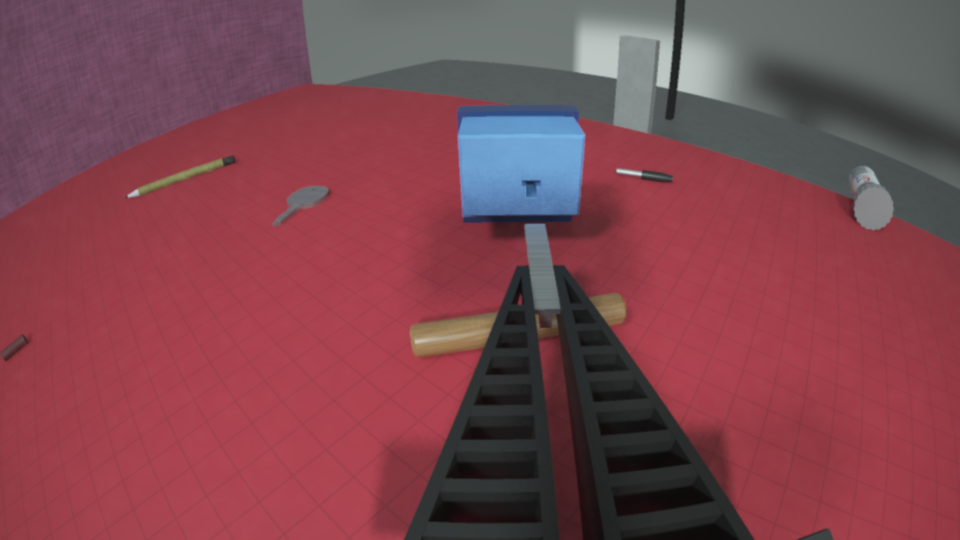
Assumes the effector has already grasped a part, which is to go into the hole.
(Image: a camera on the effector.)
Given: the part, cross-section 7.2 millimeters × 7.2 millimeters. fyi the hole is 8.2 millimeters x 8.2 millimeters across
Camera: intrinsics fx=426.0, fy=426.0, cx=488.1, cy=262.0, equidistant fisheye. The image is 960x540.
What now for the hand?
Move the part 1.5 mm right. Then guide it straight in.
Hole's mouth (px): (531, 189)
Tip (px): (534, 232)
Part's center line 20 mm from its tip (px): (539, 265)
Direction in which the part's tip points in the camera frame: [0.01, -0.59, 0.81]
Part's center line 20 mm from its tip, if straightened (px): (539, 264)
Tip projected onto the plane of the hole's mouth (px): (527, 189)
